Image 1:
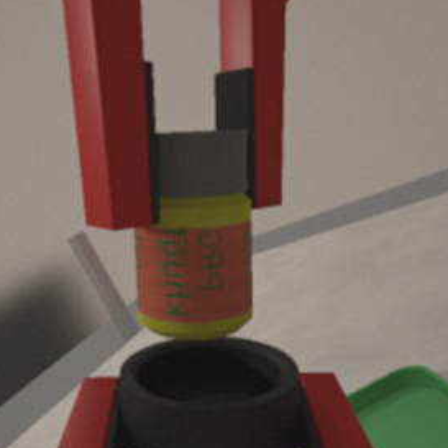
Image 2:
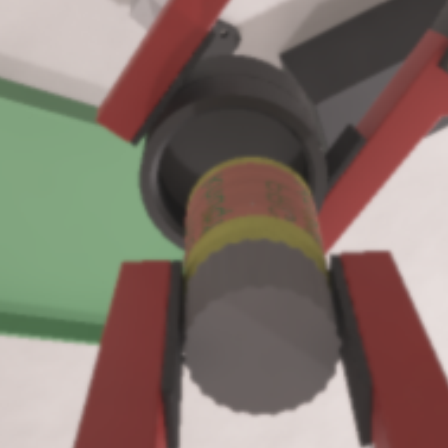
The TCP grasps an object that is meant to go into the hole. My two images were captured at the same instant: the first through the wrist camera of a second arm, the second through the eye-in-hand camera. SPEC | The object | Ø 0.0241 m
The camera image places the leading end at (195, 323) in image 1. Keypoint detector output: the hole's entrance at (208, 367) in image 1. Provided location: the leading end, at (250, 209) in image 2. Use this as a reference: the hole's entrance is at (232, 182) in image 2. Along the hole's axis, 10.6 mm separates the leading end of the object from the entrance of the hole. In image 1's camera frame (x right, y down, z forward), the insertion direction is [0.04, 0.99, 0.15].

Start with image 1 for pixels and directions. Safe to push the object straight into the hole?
Yes. It's lined up and straight, so slide it straight in.
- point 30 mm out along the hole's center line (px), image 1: (203, 230)
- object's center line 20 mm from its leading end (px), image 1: (192, 229)
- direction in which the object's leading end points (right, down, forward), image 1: [0.04, 0.99, 0.15]
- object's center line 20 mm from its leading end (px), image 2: (255, 271)
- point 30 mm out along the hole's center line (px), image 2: (236, 269)
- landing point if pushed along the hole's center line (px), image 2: (248, 181)
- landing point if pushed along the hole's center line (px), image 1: (197, 370)
